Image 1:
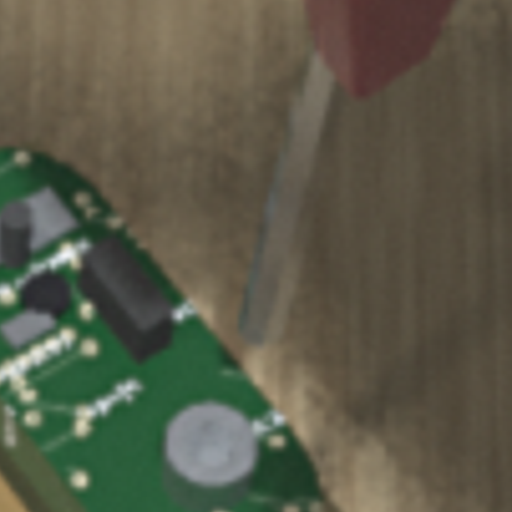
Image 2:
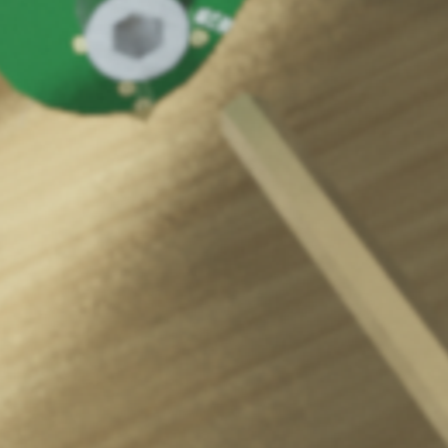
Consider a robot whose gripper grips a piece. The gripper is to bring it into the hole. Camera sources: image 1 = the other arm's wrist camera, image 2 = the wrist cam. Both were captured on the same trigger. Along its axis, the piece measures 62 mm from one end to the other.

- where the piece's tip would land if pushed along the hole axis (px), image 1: (246, 395)
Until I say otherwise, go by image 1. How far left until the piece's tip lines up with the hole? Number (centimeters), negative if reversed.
0.25
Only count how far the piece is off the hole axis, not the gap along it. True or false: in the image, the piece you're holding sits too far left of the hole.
False
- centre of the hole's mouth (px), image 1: (211, 443)
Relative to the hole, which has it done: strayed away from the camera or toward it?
away
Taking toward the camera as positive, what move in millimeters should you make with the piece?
6.0 mm
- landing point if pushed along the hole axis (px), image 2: (211, 36)
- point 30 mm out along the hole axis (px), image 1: (239, 285)
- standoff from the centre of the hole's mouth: 1.24 cm
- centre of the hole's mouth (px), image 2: (137, 35)
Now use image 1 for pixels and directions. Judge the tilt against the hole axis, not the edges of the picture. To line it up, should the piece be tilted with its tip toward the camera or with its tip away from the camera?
Tilt it 9.4° with its tip away from the camera.
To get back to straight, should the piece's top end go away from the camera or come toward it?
Toward
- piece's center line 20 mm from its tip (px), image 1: (294, 194)
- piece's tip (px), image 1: (258, 332)
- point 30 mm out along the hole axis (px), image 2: (209, 242)
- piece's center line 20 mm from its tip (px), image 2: (349, 255)
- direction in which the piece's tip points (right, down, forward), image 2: [-0.32, -0.43, 0.84]
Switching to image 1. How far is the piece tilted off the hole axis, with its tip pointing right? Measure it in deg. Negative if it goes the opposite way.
-2.6
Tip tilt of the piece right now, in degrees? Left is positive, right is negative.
+2.6°
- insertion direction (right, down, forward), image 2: [-0.16, -0.45, 0.88]
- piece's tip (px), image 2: (243, 113)
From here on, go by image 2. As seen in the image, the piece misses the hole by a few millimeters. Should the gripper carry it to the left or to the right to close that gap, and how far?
To the left, 5.9 mm
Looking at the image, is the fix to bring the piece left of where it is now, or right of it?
The fix is to bring it left.
